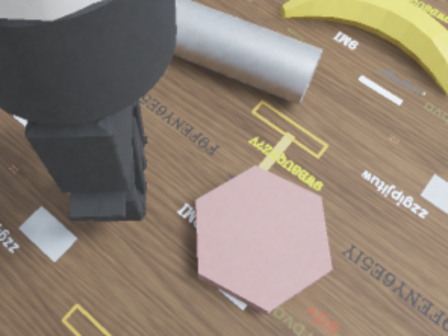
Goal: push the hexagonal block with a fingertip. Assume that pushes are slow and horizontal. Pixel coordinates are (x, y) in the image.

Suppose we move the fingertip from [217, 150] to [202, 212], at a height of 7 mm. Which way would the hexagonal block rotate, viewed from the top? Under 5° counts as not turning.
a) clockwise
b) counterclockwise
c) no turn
b
